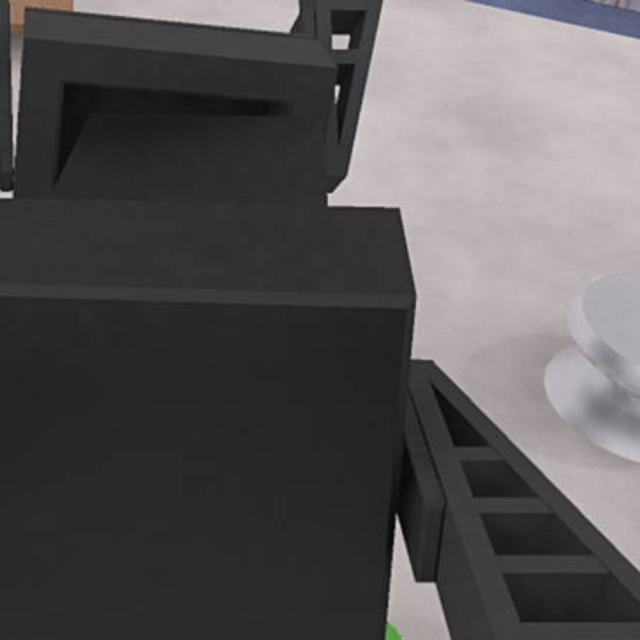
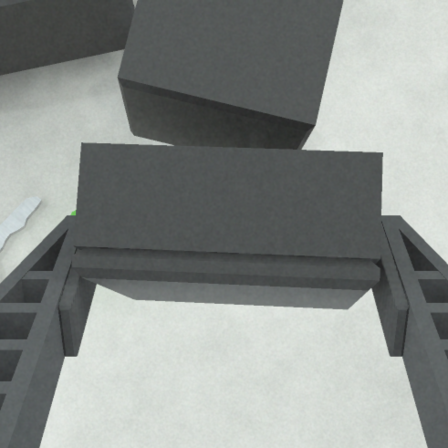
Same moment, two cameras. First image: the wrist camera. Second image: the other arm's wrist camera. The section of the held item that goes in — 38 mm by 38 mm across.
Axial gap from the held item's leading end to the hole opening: 9.6 mm
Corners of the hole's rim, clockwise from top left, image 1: (64, 84), (289, 105), (255, 309), (47, 294)
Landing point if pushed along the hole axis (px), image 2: (209, 178)
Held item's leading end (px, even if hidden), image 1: (205, 222)
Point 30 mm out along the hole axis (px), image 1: (181, 271)
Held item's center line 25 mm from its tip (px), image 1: (195, 280)

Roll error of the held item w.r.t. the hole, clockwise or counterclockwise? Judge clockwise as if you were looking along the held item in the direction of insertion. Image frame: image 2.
Counterclockwise
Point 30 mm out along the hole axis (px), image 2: (246, 42)

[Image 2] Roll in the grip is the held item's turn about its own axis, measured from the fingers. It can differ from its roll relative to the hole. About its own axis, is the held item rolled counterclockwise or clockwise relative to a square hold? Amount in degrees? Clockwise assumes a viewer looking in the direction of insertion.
Counterclockwise, 0.5 degrees
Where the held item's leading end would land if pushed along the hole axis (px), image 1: (199, 201)
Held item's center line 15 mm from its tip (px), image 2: (228, 66)

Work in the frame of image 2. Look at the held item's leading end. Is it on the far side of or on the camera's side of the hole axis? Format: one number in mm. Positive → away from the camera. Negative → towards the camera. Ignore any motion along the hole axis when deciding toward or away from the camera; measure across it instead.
-0.2
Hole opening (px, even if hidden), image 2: (239, 180)
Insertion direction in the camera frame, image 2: [-0.05, 0.99, -0.14]
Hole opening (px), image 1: (164, 202)

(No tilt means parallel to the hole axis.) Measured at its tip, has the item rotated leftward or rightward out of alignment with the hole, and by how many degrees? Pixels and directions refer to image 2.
Leftward, 10.1°
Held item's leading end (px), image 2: (212, 133)

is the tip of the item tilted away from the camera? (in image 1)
yes

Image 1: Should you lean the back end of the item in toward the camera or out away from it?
away
